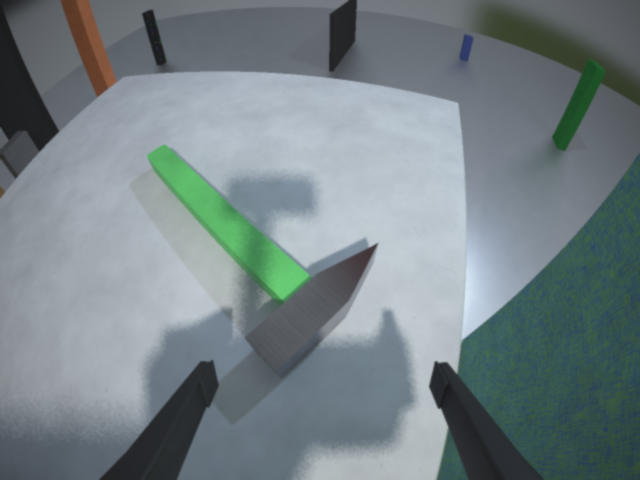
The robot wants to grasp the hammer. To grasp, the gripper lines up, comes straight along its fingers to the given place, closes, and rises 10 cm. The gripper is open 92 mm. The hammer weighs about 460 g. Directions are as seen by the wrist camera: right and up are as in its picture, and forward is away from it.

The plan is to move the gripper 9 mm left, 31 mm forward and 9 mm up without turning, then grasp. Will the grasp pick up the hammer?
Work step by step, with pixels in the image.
Open fingertips: (216, 332) and (395, 335)
Their height above the table: 36 mm
Way in: clear.
Between the pads: nothing. They close 7 mm to the side of it.
Answer: No

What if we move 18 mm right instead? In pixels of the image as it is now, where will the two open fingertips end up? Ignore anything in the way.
(257, 376) and (469, 369)

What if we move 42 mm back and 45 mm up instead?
(159, 282) and (492, 283)
